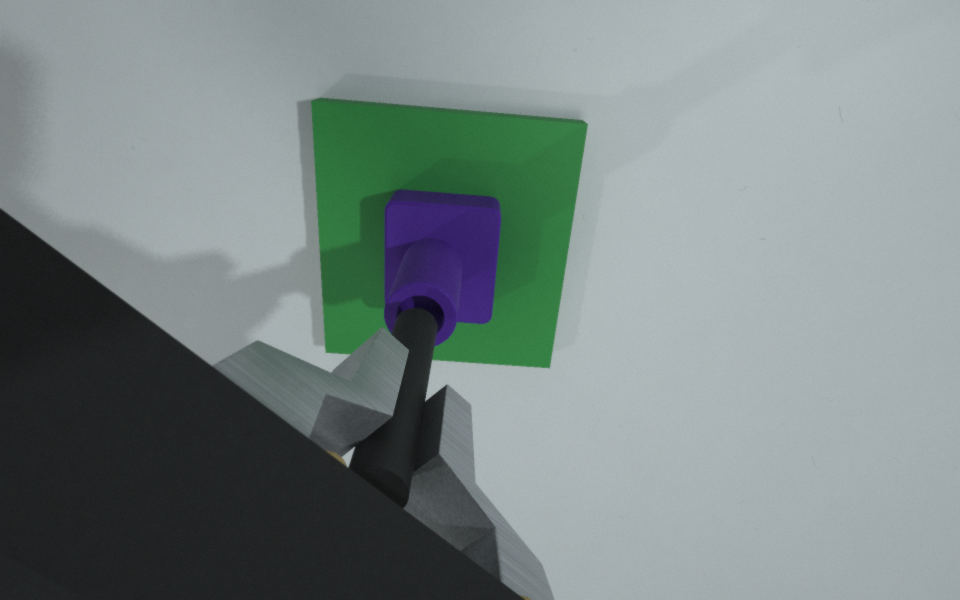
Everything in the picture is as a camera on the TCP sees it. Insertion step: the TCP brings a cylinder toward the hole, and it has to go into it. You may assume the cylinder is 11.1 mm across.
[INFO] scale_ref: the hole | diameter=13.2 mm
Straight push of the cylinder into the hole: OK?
Yes. It's lined up and straight, so push it straight in.
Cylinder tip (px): [416, 326]
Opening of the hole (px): [420, 317]
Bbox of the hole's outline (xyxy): [396, 295, 444, 338]
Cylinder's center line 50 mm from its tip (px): [384, 458]
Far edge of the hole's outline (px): [415, 337]
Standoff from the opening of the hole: 6.7 mm
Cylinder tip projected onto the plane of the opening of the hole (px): [419, 315]
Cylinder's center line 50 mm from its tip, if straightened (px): [384, 458]
